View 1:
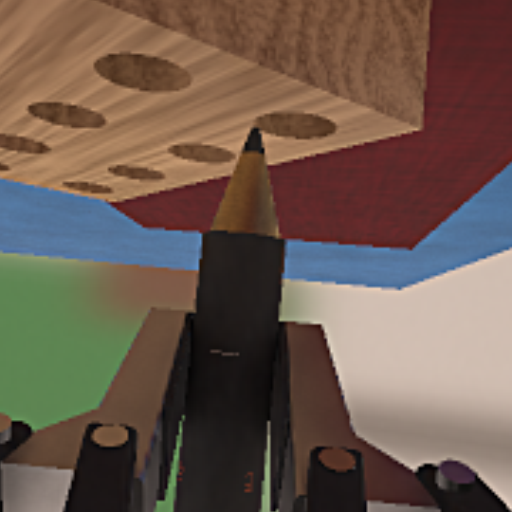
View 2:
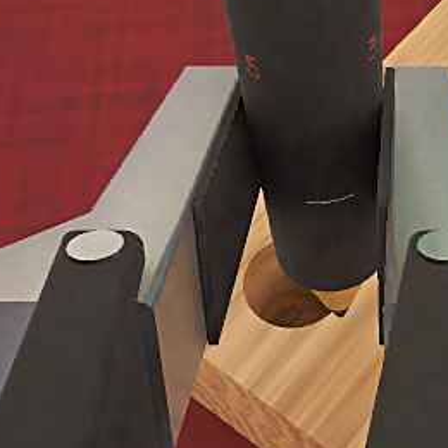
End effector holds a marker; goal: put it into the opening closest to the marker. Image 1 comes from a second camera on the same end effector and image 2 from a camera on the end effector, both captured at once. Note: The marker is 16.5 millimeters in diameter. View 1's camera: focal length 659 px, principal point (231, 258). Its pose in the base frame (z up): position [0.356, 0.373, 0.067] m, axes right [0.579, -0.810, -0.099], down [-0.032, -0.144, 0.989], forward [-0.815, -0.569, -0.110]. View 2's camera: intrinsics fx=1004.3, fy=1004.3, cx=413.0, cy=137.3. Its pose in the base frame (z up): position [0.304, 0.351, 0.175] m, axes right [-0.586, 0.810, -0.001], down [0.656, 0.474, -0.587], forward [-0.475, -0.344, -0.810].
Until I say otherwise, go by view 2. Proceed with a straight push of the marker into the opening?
Not yet. Shift the marker 6.4 mm left and 9.4 mm to the far side. Then slide it straight in.
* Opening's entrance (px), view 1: (295, 126)
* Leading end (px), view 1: (255, 128)
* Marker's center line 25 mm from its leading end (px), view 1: (243, 253)
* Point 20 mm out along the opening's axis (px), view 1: (286, 219)
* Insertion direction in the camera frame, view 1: [0.10, -0.99, 0.11]
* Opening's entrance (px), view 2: (294, 280)
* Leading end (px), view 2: (340, 313)
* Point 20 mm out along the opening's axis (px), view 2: (282, 218)
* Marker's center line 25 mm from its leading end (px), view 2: (330, 229)
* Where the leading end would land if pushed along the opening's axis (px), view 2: (341, 323)
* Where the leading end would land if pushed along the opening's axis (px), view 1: (257, 110)
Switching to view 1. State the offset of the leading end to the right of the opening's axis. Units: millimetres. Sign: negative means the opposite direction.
-8.0
